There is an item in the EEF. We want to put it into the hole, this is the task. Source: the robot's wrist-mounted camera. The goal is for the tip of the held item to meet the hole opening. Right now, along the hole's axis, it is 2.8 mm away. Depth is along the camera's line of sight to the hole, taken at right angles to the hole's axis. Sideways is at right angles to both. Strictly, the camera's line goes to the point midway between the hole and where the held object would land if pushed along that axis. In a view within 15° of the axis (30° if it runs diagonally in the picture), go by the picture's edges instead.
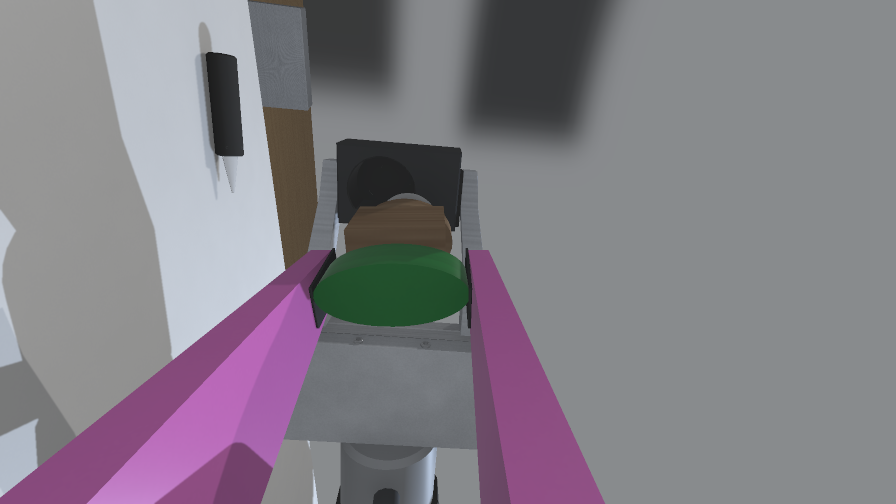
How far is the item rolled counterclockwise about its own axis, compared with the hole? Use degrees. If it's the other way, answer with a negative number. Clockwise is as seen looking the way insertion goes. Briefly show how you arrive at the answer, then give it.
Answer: Across its tip, its midline runs from (381, 221) to (435, 220)
Matched to the hole, that would run from (380, 219) to (435, 222)
So it's rolled about 5° counterclockwise
=> 5
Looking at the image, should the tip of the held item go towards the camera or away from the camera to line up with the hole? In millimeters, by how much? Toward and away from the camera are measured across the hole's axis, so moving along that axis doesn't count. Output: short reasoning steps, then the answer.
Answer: Tip at (408, 220), hole at (381, 191)
Gap along the axis ≈ 2.8 mm
Pushed straight in, it lands at (409, 219)
Its miss has a component of 13.0 px away from the camera
Scale that way ≈ 2.14 px/mm
Offset = 13.0 / 2.14 = 6.1 mm
=> 6.1 mm towards
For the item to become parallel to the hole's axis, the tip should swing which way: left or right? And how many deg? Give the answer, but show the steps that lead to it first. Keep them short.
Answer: Tip at (408, 220)
50 mm back along its center line: (398, 266)
If it were straight, that would be at (394, 266)
The difference has a component of 3.4 px right
At about 3.08 px/mm, that's 3.4 / 3.08 = 1.1 mm
Its tail end leans asin(1.1 / 50) = 1° that way, so its tip points left
=> 1 degree right
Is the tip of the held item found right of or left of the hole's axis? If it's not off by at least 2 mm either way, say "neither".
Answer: right
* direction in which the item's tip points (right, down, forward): [-0.03, -0.37, 0.93]
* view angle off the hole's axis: 16 degrees
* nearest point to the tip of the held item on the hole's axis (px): (380, 192)
